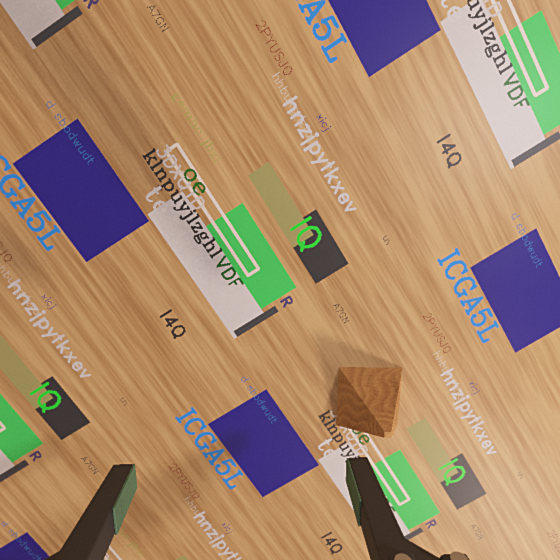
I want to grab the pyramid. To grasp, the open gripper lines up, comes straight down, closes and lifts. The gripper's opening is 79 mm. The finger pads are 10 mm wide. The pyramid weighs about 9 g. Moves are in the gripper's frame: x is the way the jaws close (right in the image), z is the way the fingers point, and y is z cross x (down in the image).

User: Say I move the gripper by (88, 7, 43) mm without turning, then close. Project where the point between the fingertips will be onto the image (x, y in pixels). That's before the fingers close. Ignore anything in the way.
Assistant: (428, 421)

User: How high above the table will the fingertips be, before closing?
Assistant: 22 mm

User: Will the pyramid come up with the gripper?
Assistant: Yes
